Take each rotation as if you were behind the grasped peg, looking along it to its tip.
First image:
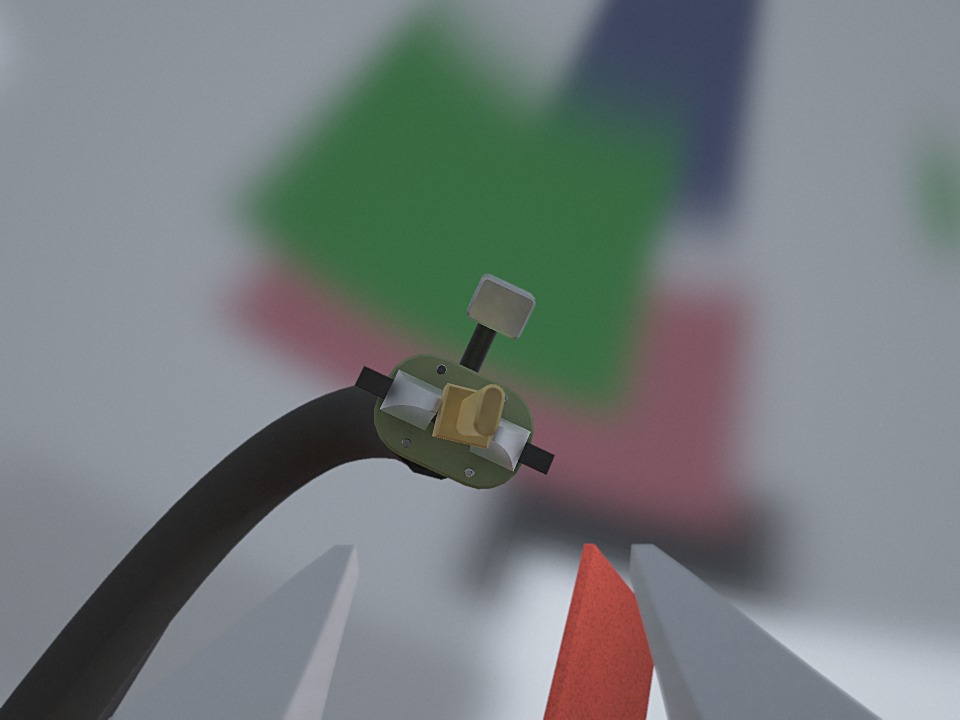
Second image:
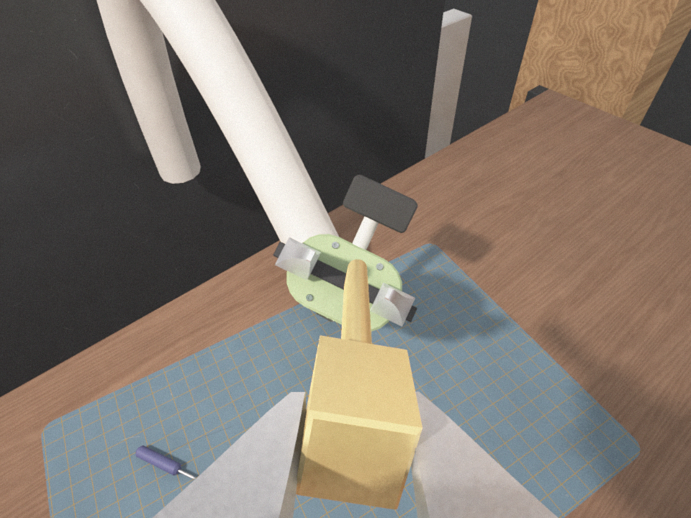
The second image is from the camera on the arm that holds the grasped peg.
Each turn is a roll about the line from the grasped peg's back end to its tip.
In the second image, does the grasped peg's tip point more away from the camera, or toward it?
away

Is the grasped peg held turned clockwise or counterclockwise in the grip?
clockwise
